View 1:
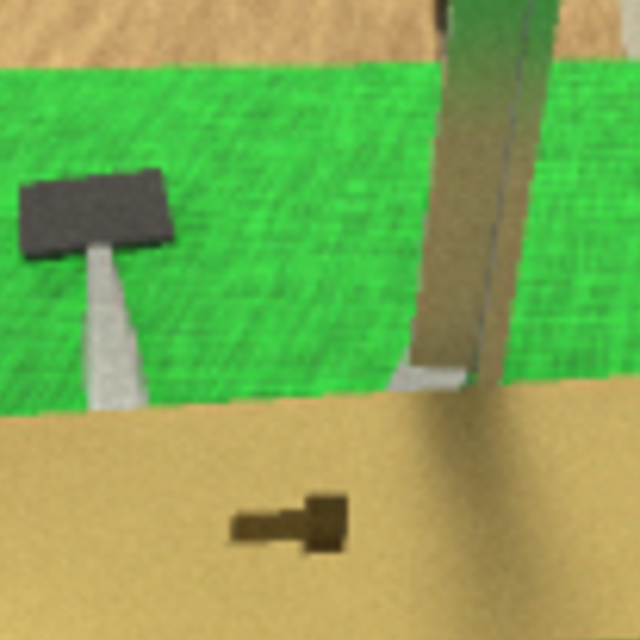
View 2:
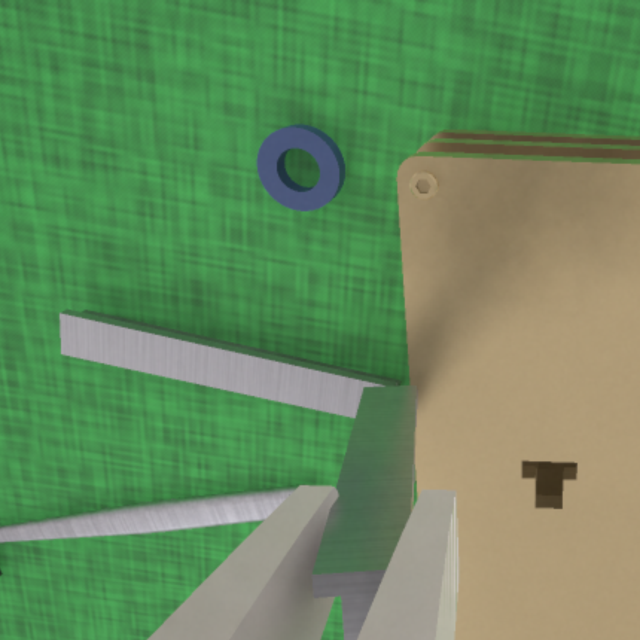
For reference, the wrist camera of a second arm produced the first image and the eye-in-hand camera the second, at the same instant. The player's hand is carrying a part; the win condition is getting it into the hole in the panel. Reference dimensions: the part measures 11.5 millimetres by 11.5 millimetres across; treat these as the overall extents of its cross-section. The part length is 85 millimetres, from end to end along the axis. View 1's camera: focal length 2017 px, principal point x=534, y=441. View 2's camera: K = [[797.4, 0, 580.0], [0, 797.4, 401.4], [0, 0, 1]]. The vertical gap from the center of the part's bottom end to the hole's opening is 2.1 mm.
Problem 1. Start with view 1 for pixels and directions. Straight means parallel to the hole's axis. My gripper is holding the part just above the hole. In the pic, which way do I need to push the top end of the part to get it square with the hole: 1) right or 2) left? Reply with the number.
2

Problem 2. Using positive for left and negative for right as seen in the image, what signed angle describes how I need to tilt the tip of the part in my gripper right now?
-9°

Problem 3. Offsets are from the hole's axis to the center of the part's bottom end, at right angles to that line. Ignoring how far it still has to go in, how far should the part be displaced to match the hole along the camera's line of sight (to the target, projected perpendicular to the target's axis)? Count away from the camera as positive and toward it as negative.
-34.7 mm

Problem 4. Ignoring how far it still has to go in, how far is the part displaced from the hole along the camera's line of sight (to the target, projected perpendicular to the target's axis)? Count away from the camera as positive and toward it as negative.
+34.7 mm

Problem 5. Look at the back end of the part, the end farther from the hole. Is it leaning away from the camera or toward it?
Toward it

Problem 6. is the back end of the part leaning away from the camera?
no

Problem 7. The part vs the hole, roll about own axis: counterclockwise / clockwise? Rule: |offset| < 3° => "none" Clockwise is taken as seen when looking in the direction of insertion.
none
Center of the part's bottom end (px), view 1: x=453, y=358
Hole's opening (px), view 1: x=288, y=525
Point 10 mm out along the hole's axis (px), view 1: x=279, y=447
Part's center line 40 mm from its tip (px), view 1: x=491, y=80
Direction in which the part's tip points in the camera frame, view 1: [-0.14, 0.78, 0.61]
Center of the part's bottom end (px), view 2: x=391, y=410
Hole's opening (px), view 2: x=549, y=485
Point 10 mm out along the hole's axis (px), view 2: x=547, y=509
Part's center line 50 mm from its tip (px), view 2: x=379, y=500
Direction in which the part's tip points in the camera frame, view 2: [-0.18, -0.29, 0.94]
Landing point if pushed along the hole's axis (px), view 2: x=393, y=406
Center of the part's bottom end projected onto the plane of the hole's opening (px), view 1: x=454, y=373
